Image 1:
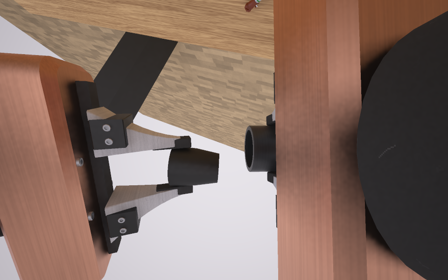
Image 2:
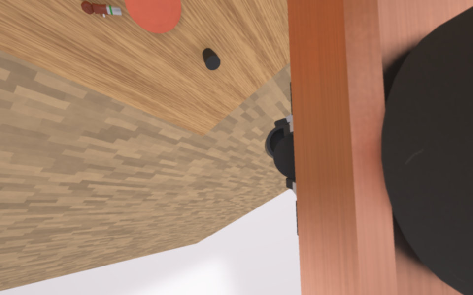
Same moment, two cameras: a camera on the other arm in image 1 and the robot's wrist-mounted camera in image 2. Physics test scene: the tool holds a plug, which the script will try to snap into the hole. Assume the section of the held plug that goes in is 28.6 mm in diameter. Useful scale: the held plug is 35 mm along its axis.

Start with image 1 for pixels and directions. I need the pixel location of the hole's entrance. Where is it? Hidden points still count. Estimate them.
[248, 148]
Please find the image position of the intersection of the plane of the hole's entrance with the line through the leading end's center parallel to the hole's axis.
[247, 167]
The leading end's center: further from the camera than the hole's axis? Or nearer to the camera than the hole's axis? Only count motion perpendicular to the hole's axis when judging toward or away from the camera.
Further
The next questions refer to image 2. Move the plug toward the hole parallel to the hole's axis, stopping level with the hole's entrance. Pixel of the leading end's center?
[285, 158]
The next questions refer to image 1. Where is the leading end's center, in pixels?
[218, 167]
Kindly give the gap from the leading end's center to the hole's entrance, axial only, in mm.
23.4 mm
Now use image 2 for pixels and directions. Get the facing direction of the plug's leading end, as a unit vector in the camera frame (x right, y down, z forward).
[0.13, 0.10, 0.99]
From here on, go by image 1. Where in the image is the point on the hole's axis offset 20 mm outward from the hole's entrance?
[222, 148]
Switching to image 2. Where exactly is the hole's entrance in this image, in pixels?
[284, 142]
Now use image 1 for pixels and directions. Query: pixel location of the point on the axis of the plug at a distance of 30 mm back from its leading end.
[179, 165]
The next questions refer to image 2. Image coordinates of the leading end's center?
[289, 159]
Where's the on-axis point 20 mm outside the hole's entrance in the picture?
[287, 141]
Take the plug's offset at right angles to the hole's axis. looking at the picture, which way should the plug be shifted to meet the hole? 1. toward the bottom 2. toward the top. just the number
2
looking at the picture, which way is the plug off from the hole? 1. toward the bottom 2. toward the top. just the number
1
